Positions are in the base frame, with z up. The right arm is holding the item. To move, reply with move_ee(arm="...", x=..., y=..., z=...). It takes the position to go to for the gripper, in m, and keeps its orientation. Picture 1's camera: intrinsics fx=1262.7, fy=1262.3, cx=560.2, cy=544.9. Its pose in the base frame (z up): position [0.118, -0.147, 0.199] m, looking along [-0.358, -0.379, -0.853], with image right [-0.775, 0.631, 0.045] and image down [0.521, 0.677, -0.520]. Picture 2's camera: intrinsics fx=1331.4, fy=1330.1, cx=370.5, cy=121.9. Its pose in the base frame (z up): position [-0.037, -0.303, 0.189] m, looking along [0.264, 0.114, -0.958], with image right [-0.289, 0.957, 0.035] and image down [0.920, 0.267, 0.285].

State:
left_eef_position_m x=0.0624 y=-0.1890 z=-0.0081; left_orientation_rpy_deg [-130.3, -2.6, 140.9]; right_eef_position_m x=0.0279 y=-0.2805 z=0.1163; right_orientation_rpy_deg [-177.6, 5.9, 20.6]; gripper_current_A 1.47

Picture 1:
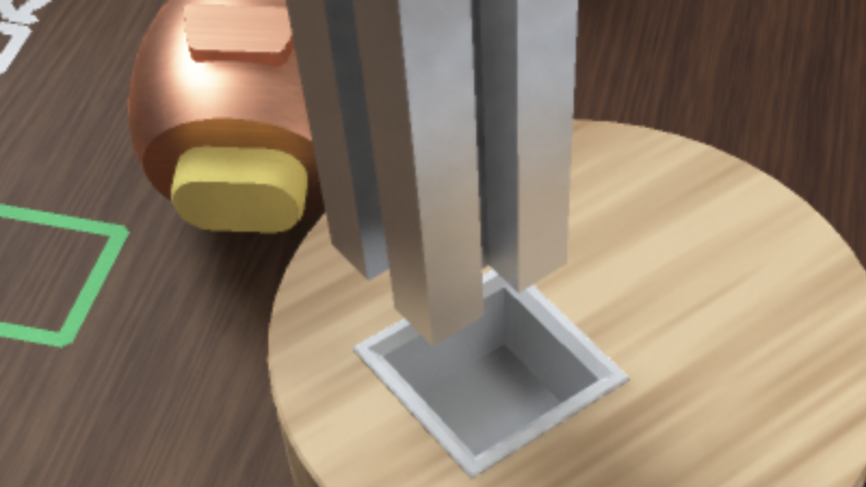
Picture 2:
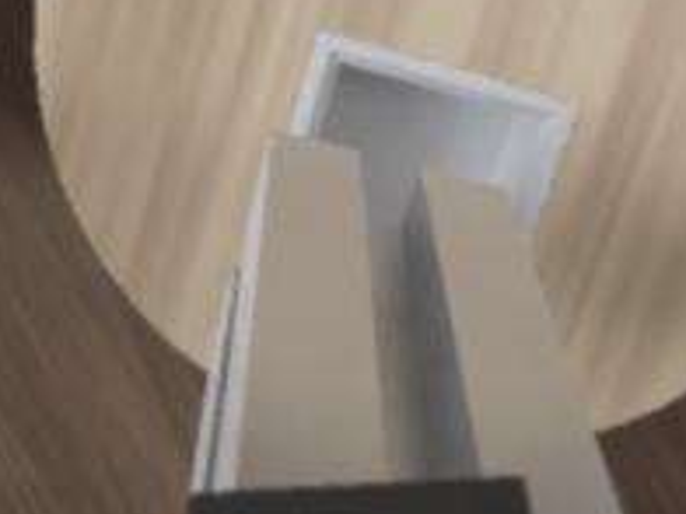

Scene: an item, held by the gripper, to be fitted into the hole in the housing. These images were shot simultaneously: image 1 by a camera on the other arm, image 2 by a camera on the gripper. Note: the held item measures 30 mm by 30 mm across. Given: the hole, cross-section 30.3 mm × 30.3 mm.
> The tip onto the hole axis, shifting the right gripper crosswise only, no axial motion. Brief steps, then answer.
Now at x=0.0279 y=-0.2805 z=0.1163
Move by x=-0.0034 y=0.0078 z=0.0000
x: 0.0279 - 0.0034 = 0.0245
y: -0.2805 + 0.0078 = -0.2727
z: 0.1163 + 0.0000 = 0.1163
Final answer: move_ee(arm="right", x=0.0245, y=-0.2727, z=0.1163)
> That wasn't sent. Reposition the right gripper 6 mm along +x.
move_ee(arm="right", x=0.0339, y=-0.2805, z=0.1163)
